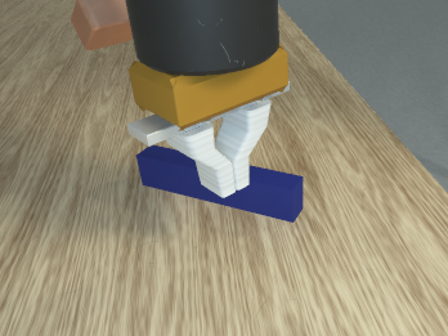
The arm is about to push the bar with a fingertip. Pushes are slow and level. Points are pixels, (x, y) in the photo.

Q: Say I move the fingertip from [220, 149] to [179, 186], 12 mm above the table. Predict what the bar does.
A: It slides, and turns counterclockwise by about 35° (seen from above).
